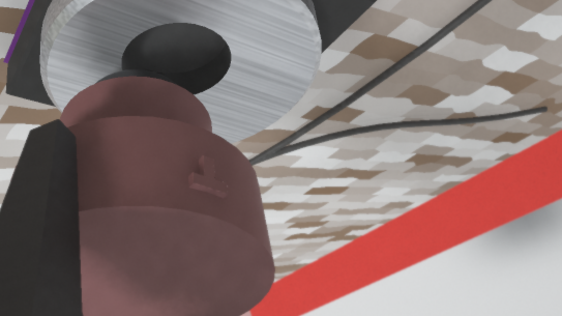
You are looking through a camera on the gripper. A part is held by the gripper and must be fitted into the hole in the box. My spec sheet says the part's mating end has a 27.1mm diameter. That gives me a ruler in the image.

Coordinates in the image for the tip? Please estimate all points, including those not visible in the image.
(136, 108)
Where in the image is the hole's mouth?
(176, 63)
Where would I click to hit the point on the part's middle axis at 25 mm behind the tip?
(136, 187)
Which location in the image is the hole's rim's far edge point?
(177, 97)
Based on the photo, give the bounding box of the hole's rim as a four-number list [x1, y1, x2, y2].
[121, 22, 231, 97]
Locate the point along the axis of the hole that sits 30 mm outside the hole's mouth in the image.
(184, 166)
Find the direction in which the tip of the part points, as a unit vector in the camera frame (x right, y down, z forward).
[-0.04, -0.85, 0.53]
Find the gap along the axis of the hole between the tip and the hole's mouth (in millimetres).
8 mm
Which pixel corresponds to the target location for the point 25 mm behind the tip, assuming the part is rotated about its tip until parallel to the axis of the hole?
(140, 194)
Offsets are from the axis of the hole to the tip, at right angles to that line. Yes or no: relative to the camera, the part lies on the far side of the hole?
Yes
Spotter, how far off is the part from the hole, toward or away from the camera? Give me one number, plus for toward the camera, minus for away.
-6 mm
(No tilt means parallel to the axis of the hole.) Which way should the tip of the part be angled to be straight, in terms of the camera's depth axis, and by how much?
Toward the camera, 7°
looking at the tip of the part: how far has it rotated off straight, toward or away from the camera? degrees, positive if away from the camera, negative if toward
+7°
